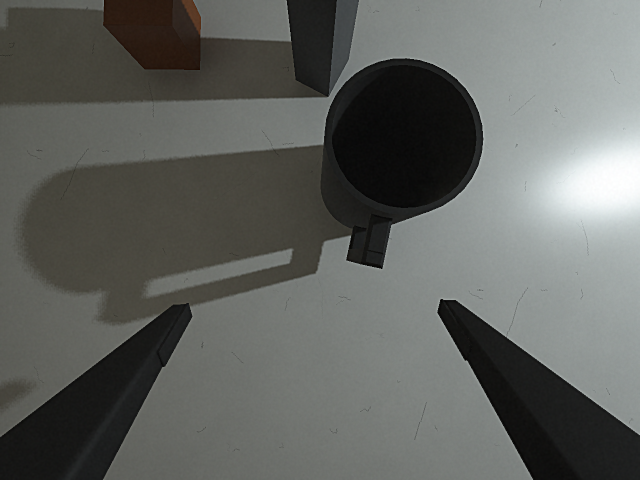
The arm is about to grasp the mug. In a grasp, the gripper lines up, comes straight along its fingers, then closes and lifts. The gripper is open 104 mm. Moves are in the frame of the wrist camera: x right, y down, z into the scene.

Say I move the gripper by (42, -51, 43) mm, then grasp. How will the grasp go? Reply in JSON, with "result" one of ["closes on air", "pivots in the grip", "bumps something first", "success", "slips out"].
{"result": "success"}

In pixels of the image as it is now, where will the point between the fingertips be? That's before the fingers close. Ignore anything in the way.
(390, 201)

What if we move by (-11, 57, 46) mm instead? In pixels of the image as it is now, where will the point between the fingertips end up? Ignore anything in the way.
(299, 384)

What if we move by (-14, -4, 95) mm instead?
(299, 271)

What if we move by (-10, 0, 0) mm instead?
(291, 308)

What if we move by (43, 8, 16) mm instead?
(407, 317)
